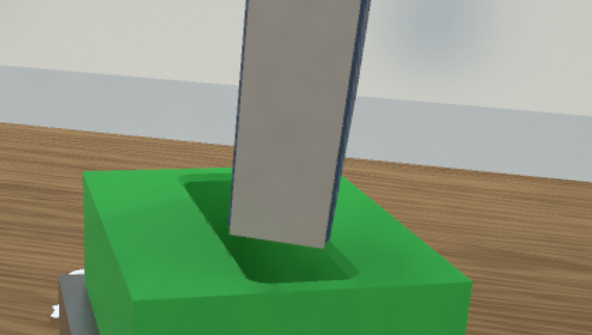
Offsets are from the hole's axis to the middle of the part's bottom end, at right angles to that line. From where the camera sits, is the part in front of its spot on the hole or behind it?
in front
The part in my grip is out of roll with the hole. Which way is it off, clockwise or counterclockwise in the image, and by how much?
Clockwise, by 23°.
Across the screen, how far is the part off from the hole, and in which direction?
10 mm to the right
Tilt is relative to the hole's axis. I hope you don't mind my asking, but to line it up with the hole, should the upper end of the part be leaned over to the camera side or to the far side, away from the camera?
Far side
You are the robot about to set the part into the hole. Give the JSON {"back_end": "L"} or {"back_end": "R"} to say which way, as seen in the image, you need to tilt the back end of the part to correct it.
{"back_end": "L"}
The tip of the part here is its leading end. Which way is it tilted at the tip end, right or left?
left
